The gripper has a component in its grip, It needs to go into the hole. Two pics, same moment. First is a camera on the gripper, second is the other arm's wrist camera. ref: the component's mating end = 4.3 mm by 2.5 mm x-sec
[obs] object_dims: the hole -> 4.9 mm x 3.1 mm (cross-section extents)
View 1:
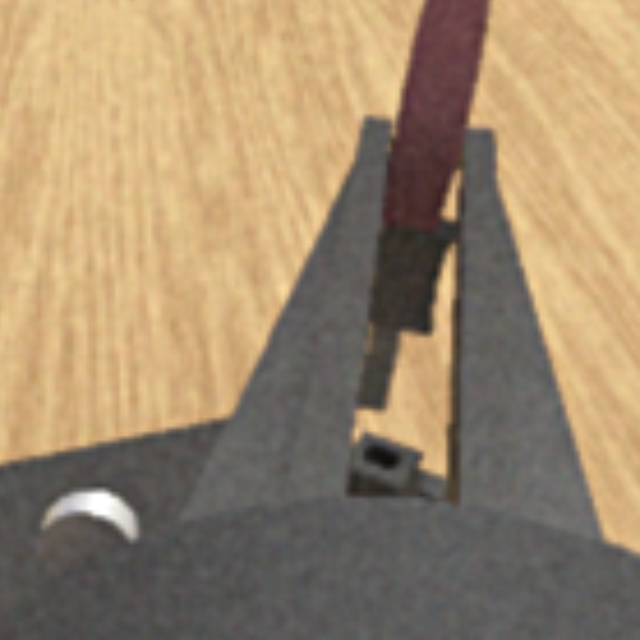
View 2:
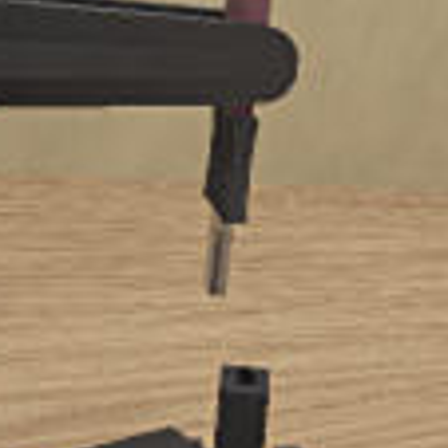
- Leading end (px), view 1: (370, 403)
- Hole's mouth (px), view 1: (382, 456)
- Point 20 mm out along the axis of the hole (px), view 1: (392, 313)
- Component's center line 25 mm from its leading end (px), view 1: (410, 218)
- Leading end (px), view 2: (214, 289)
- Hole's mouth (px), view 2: (244, 377)
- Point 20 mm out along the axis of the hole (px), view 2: (258, 231)
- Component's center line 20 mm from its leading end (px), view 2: (231, 145)
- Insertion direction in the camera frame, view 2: [-0.09, 0.99, 0.14]
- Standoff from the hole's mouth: 11.6 mm
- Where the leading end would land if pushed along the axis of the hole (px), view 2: (207, 374)
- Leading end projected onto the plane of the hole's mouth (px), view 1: (365, 487)
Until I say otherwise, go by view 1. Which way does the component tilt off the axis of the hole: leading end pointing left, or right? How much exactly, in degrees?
7° left
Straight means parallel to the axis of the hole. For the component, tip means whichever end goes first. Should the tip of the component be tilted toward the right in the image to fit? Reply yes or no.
yes
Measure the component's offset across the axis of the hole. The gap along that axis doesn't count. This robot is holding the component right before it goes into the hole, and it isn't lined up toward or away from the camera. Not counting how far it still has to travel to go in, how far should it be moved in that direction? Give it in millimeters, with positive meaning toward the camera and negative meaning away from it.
-4.6 mm
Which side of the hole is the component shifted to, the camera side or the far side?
The camera side, 4.6 mm.
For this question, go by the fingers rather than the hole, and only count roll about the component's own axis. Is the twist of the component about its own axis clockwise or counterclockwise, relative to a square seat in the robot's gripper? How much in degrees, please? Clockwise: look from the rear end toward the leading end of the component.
Hard to tell from this view: probably between 23° clockwise and 9° counterclockwise. I'd look again from closer, or from another side.
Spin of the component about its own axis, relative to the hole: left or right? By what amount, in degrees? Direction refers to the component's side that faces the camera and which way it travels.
Can't tell exactly from this view: somewhere between 1° right and 32° right. A closer look or another angle would help.
